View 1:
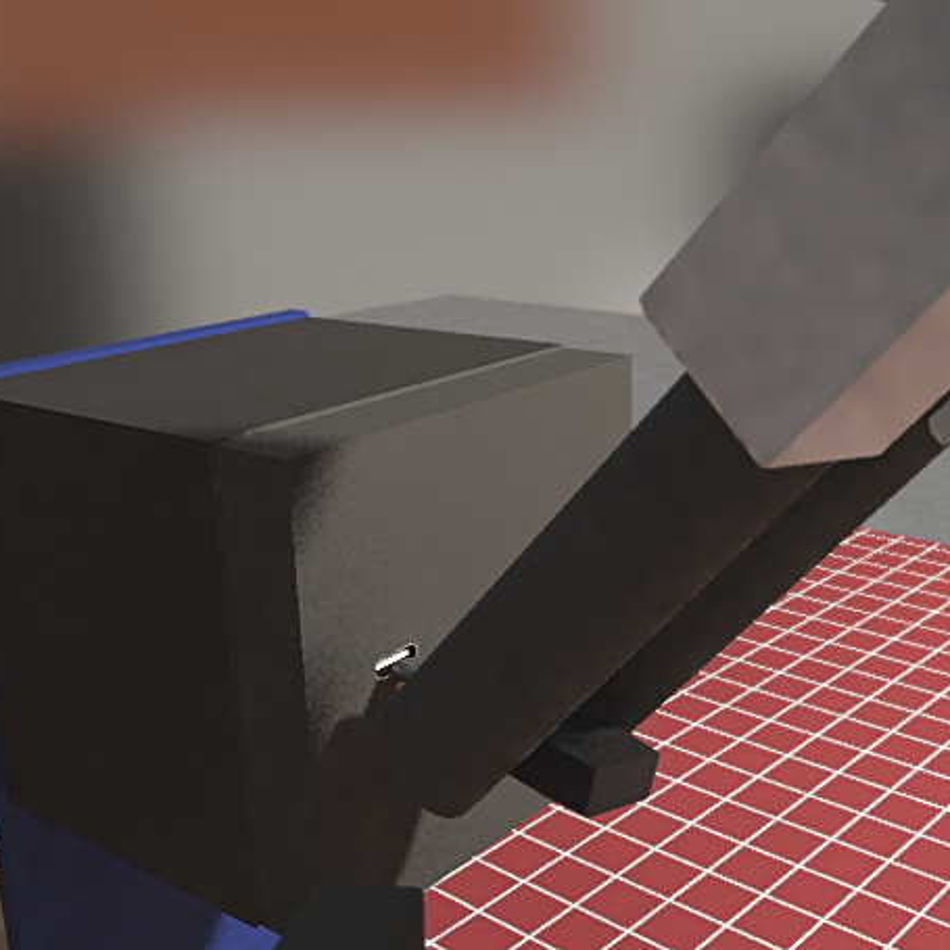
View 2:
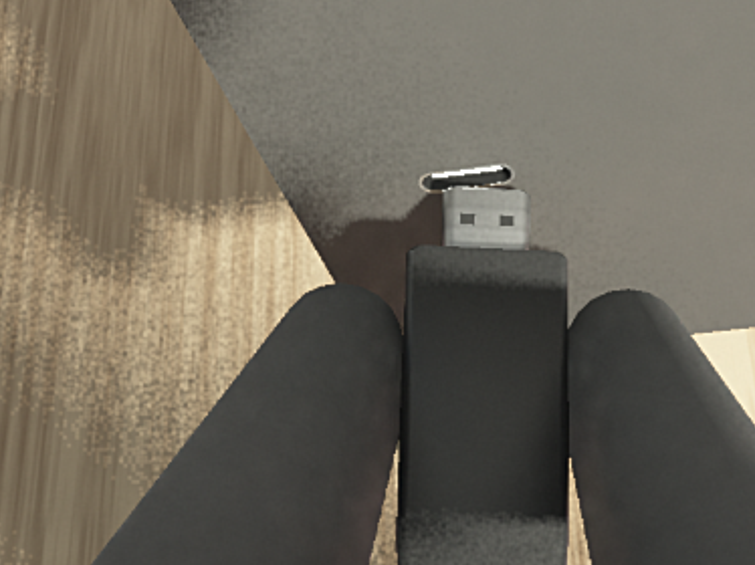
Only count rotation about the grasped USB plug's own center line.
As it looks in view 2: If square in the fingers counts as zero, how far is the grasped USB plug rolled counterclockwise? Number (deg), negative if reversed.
-4
